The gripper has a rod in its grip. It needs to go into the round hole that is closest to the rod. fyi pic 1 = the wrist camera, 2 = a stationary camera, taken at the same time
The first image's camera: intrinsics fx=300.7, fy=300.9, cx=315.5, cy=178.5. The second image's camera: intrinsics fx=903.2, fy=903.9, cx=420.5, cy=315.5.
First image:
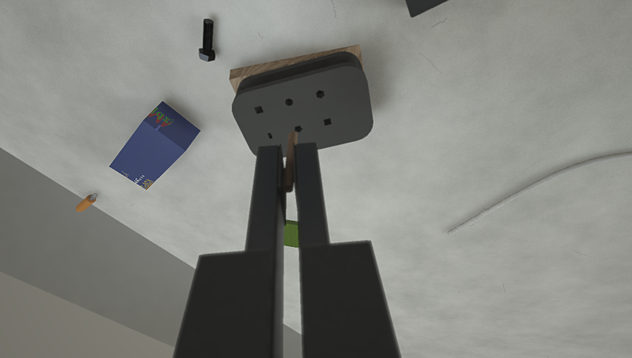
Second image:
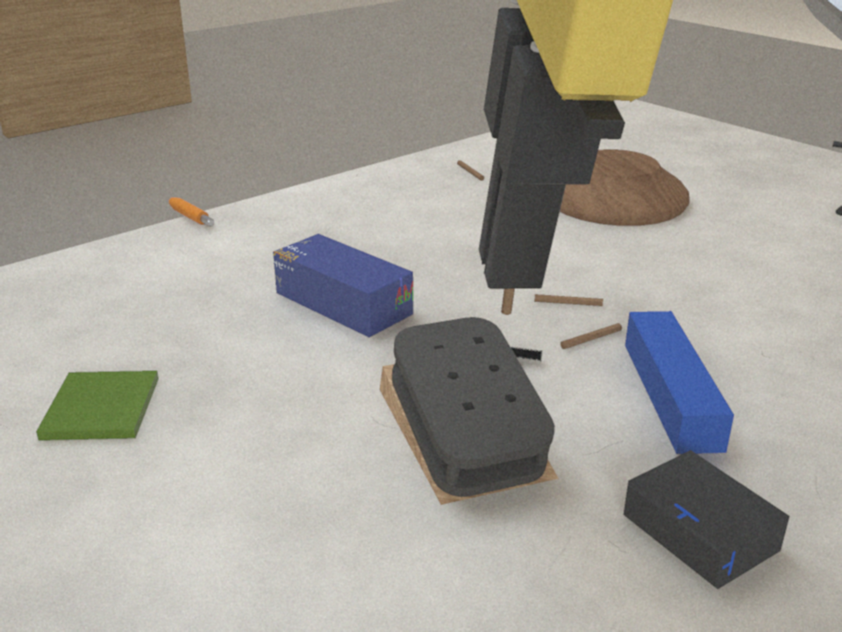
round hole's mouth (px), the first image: (289, 102)
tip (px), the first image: (293, 134)
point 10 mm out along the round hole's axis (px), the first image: (288, 110)
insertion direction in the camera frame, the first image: [-0.04, -0.67, 0.74]
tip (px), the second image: (506, 311)
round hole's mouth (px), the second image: (494, 368)
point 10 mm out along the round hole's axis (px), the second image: (496, 351)
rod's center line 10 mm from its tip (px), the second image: (509, 291)
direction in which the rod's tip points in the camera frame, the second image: [-0.05, 0.79, 0.62]
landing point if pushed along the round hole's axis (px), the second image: (495, 373)
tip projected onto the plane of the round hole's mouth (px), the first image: (294, 101)

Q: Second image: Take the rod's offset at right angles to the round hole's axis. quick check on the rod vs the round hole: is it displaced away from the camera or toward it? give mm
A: toward the camera, 2.8 mm

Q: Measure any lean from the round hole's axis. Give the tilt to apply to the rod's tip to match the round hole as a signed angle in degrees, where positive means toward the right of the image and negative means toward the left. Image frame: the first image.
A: -2°
